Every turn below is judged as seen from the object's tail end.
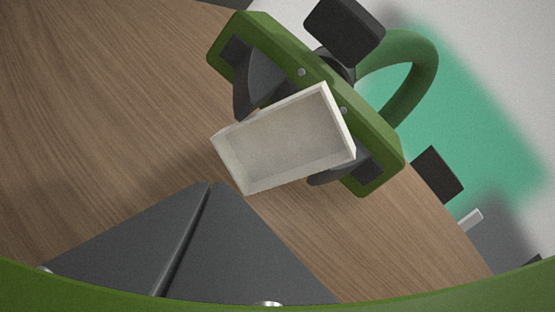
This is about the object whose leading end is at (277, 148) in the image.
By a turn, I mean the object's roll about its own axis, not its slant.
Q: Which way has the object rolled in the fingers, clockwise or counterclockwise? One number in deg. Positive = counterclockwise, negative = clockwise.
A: 22
